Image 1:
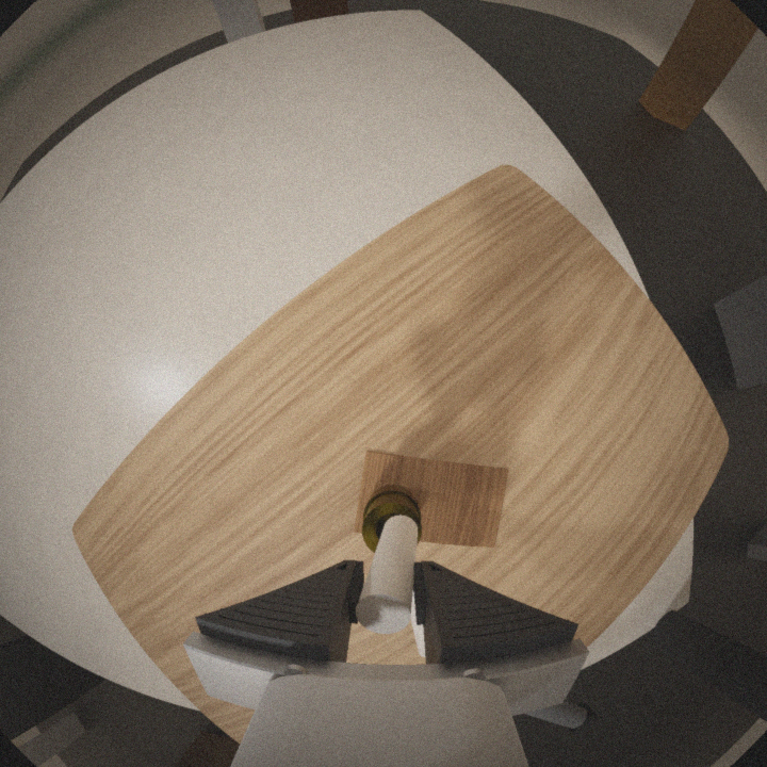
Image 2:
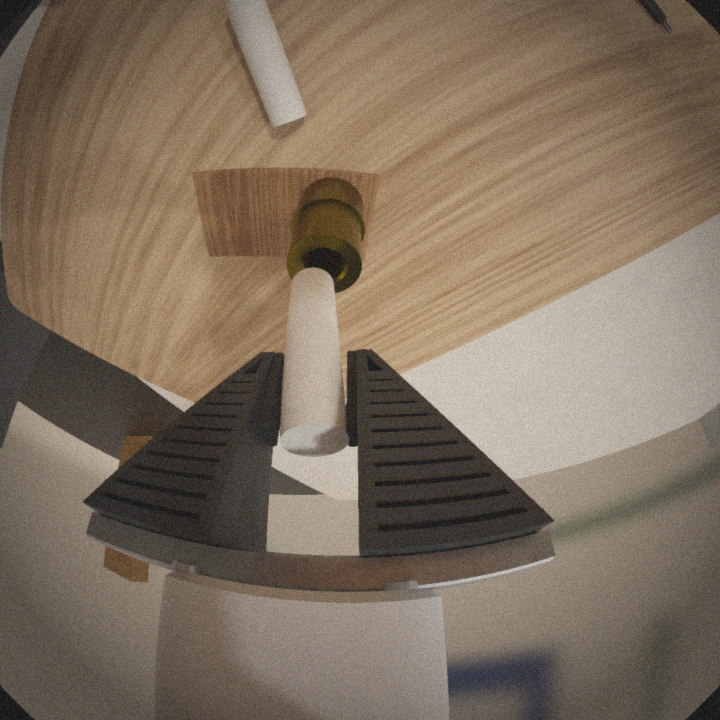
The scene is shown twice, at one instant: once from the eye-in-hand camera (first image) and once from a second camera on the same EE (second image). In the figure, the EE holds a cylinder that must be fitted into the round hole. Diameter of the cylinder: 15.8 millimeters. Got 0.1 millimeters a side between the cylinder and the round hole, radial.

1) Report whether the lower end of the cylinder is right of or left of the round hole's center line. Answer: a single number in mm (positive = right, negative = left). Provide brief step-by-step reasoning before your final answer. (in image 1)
Leading end at x=400, y=530, round hole at x=391, y=531
Gap along the axis ≈ 8.1 mm
Pushed straight in, it lands at x=400, y=526
Its miss has a component of 8.5 px right
Scale that way ≈ 2.05 px/mm
Offset = 8.5 / 2.05 = 4.1 mm
Answer: 4.1
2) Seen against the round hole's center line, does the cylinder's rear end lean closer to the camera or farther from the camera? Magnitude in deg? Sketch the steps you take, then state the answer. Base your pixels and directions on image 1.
If it were straight, the cylinder would be seen about 16° from end-on
It's seen about 24° from end-on
Its rear end leans 24 - 16 = 8° farther from the camera, so its leading end points closer to the camera
Answer: 8 degrees farther
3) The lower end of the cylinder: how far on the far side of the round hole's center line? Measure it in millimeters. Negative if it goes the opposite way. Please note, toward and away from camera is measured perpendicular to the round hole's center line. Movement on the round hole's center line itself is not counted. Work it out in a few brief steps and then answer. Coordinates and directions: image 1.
Image 1: leading end at x=400, y=530, round hole at x=391, y=531
Image 2: leading end at x=312, y=286, round hole at x=323, y=266
Let g be the gap along the axis, d the offset away from image 1's camera, and s the offset to the right in image 1
s ≈ 4.1 mm
In image 1 it looks -0.3 mm out along the axis: 0.27 g + 0.96 d - 0.04 s = -0.3
In image 2 it looks 7.6 mm out along the axis: 0.61 g - 0.77 d + 0.18 s = 7.6
Solving: g = 8.2 mm, d = -2.4 mm
Answer: -2.4
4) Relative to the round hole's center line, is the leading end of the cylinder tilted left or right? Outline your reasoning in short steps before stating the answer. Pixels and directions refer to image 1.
Leading end at x=400, y=530
50 mm back along its center line: x=388, y=589
If it were straight, that would be at x=404, y=571
The difference has a component of 16.6 px left
At about 3.16 px/mm, that's 16.6 / 3.16 = 5.3 mm
Its rear end leans asin(5.3 / 50) = 6° that way, so its leading end points right
Answer: right
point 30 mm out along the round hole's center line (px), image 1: x=391, y=551
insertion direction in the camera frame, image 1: [0.03, 0.18, 0.98]
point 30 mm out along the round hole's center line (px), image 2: x=318, y=324
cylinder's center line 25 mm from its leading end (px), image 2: x=312, y=329
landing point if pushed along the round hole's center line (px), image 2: x=314, y=272
